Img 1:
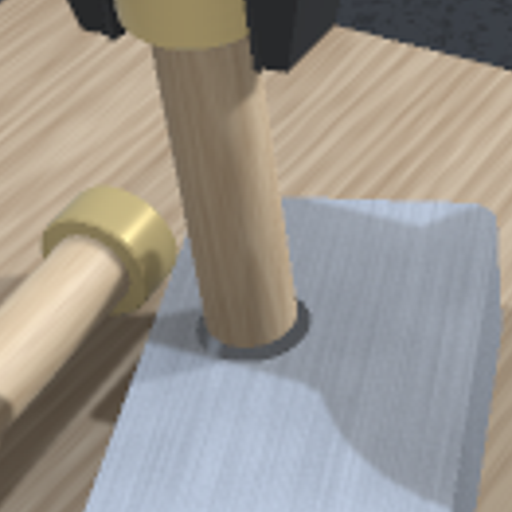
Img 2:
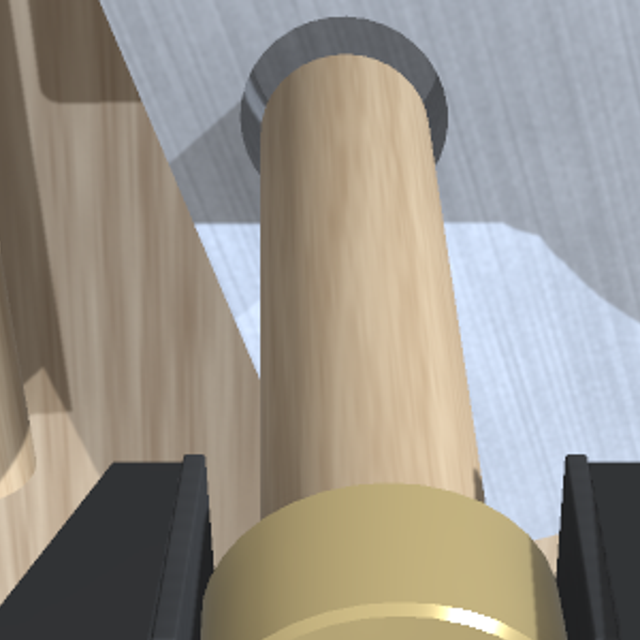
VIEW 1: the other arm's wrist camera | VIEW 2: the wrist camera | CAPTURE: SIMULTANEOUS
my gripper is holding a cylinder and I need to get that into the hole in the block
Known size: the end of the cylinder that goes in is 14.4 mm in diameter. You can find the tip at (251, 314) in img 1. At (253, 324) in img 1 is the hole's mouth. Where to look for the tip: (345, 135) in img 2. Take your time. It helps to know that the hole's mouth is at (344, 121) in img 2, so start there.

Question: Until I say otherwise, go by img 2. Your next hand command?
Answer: Tilt the cylinder's tail end 3° left and 4° to the near side, pivoting on its tip. Then guide it straight in.
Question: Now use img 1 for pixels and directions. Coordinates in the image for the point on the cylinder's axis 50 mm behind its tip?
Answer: (208, 65)
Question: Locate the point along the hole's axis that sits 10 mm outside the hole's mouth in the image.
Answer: (246, 276)
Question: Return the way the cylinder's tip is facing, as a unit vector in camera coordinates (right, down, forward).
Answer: [-0.05, 0.72, 0.69]
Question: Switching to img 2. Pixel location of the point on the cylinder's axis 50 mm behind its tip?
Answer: (372, 506)
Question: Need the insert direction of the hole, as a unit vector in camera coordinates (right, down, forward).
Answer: [-0.01, -0.63, 0.77]
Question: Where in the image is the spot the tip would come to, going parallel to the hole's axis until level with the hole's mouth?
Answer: (345, 124)
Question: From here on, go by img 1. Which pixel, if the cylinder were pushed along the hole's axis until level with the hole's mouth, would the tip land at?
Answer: (253, 326)
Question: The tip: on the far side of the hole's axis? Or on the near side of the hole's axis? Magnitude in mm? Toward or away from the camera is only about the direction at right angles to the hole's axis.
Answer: near side, 0.3 mm
